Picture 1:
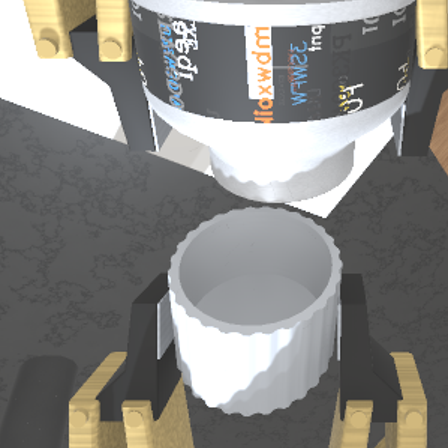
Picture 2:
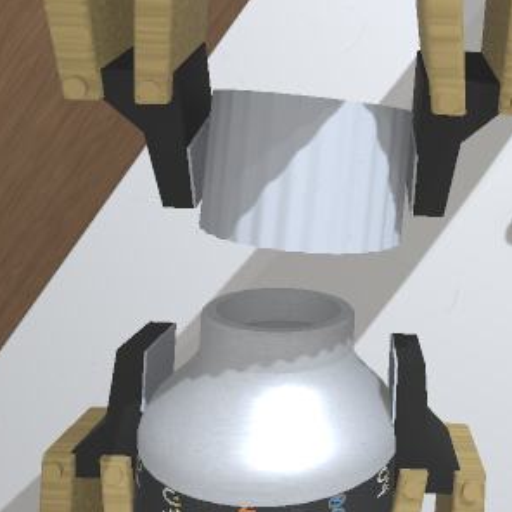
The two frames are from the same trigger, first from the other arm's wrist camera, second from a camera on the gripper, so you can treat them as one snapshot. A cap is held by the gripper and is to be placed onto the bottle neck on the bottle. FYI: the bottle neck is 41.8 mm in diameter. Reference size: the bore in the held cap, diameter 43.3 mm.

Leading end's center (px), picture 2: (301, 230)

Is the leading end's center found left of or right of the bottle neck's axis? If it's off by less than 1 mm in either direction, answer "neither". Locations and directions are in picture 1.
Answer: Left

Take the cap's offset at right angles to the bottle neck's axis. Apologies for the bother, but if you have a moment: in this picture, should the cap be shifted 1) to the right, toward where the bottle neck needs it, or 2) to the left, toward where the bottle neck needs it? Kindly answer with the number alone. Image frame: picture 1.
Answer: 1
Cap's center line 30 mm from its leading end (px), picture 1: (257, 332)
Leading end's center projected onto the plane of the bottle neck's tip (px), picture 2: (296, 328)
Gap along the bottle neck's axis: 24.1 mm
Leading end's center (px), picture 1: (257, 261)

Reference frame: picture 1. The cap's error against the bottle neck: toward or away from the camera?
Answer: Toward

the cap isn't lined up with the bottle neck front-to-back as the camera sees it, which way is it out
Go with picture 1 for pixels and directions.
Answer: forward, toward the camera
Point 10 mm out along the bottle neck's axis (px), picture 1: (284, 187)
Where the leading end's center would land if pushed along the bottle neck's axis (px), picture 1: (253, 193)

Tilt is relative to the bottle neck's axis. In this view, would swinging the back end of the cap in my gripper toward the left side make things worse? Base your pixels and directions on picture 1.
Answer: Yes

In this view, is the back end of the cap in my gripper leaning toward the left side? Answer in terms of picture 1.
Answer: Yes
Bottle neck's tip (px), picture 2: (279, 307)
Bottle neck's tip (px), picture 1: (283, 159)
